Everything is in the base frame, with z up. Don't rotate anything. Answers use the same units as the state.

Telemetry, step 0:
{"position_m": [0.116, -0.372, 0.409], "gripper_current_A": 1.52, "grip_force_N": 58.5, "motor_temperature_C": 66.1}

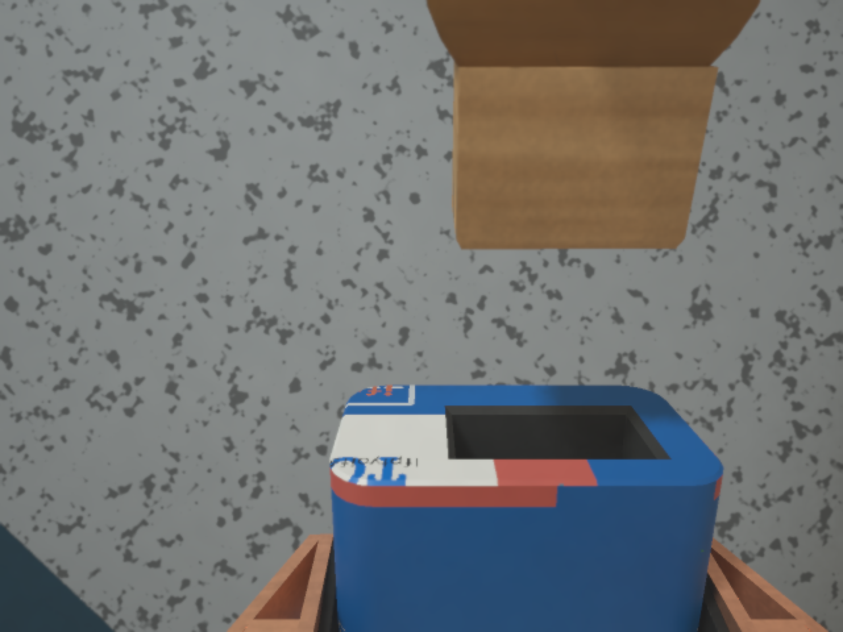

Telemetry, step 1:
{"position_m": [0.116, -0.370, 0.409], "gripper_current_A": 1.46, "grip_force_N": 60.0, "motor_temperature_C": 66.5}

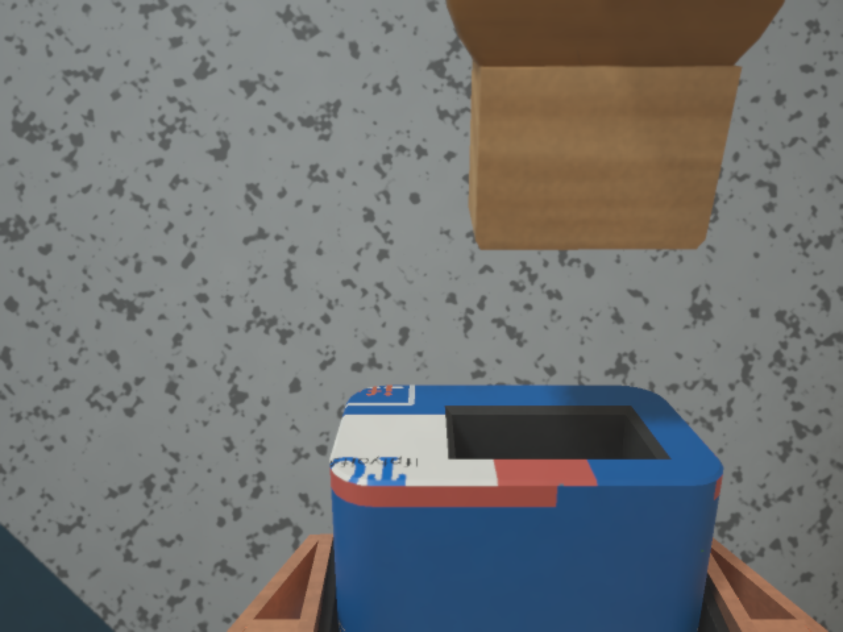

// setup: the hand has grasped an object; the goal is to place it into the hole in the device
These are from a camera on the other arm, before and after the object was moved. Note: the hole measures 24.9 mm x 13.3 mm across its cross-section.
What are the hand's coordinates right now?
[0.116, -0.370, 0.409]

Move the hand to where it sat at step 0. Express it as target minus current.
[0.000, -0.002, 0.000]

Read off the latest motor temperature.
66.5 C
